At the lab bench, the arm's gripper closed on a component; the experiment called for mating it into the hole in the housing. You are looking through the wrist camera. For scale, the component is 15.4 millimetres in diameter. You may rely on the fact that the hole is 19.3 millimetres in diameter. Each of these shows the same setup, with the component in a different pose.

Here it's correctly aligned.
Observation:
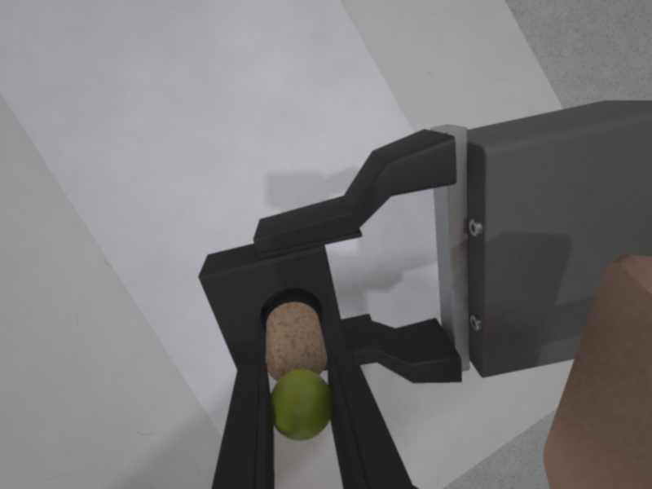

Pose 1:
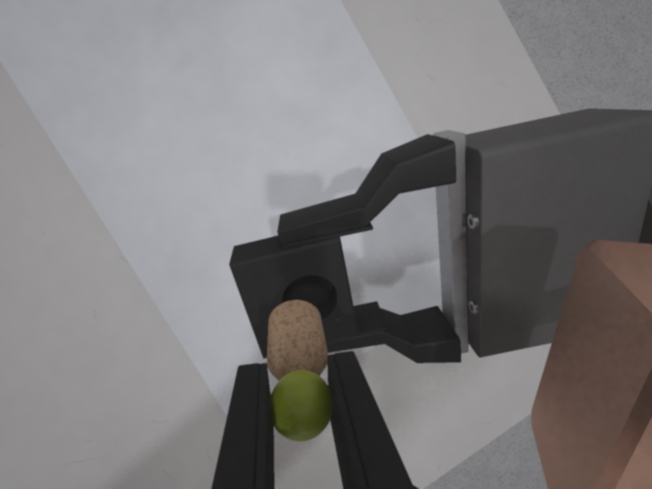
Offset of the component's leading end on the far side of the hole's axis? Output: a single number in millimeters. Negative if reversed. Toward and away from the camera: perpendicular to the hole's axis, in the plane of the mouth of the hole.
-3.9
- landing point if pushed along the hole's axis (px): [291, 293]

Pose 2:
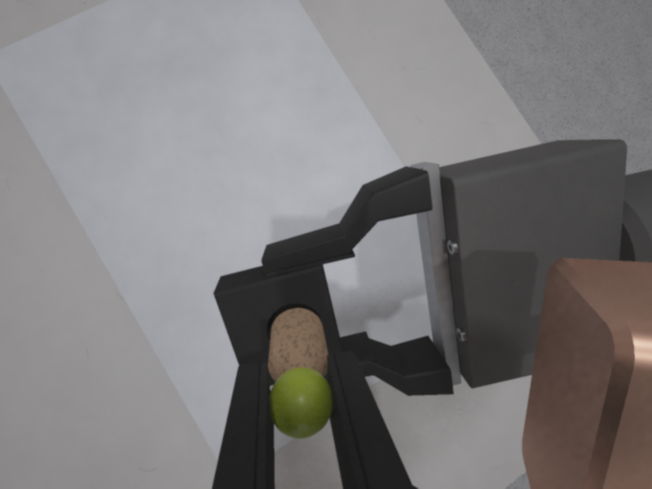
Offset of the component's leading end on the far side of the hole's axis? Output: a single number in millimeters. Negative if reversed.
-7.2
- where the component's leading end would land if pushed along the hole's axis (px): [294, 310]

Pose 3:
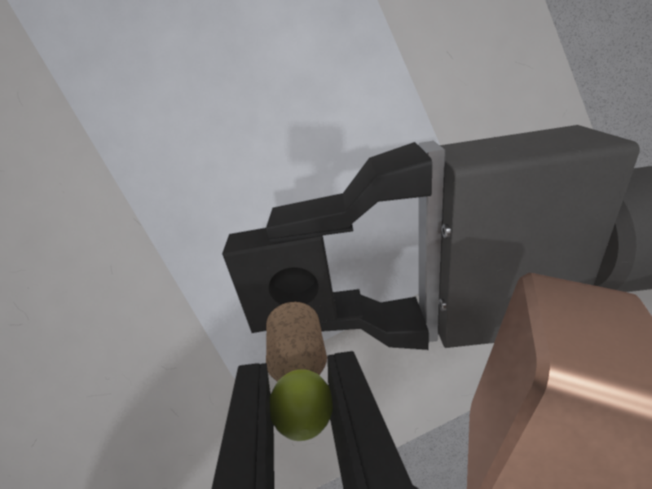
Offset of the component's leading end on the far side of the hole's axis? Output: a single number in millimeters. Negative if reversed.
-9.2
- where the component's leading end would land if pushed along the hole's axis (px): [292, 268]

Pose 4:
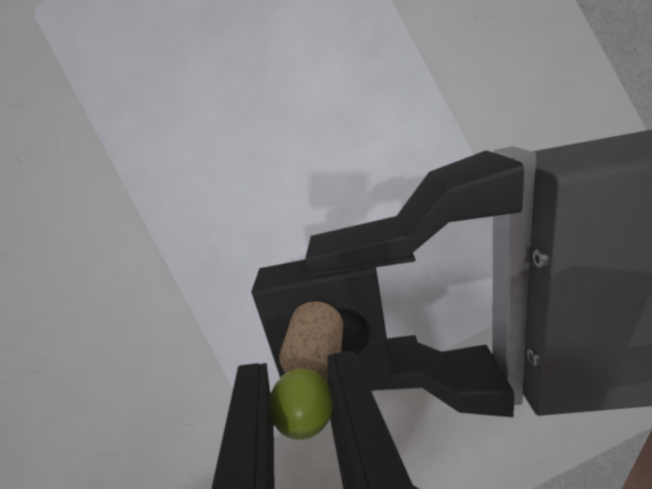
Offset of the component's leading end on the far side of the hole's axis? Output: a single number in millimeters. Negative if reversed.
-5.7
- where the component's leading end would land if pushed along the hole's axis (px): [317, 320]

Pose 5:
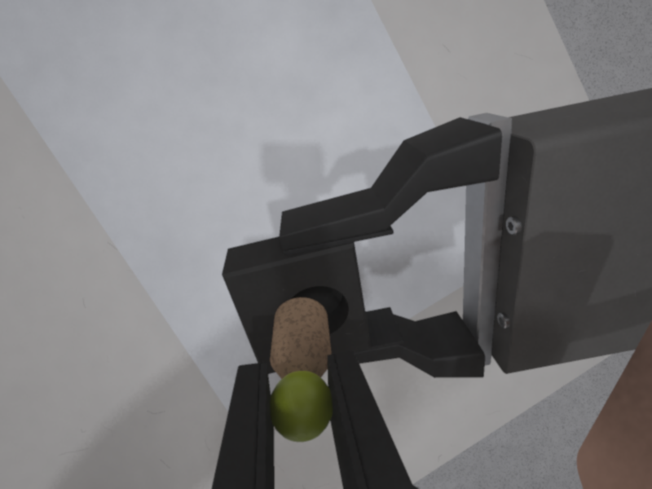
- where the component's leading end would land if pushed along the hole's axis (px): [300, 316]

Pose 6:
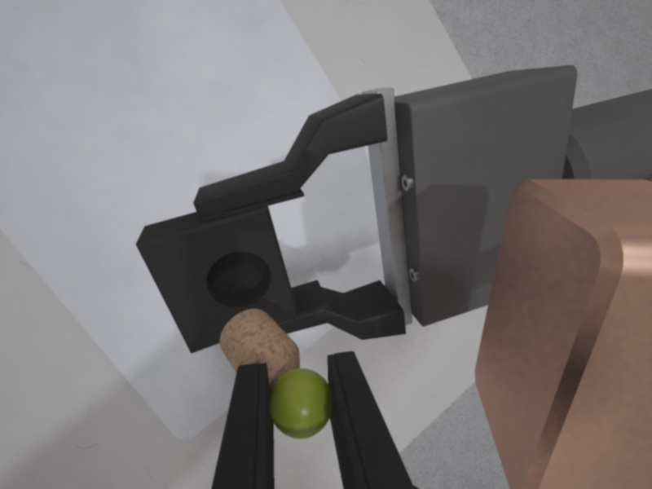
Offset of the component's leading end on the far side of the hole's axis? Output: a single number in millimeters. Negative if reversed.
9.3
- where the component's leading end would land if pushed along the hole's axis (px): [241, 306]
